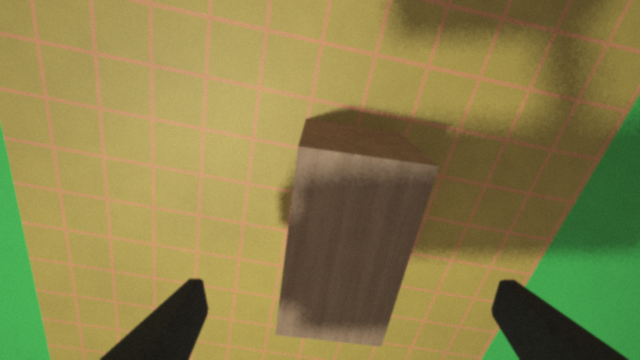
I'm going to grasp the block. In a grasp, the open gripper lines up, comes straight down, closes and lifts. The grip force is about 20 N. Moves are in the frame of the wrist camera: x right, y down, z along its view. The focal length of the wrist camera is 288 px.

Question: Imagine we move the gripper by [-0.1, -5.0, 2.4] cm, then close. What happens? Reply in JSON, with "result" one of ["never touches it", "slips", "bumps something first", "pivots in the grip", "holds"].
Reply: {"result": "holds"}

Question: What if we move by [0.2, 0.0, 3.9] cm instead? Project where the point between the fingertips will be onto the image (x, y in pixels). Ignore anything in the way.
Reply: [345, 262]

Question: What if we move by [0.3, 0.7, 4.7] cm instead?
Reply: [346, 272]

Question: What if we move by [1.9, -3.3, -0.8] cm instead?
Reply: [414, 198]

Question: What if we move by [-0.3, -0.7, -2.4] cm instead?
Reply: [348, 306]

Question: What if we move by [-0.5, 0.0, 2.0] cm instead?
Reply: [334, 275]

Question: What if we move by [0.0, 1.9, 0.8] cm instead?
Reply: [347, 338]

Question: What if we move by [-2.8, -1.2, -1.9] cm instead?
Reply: [256, 279]
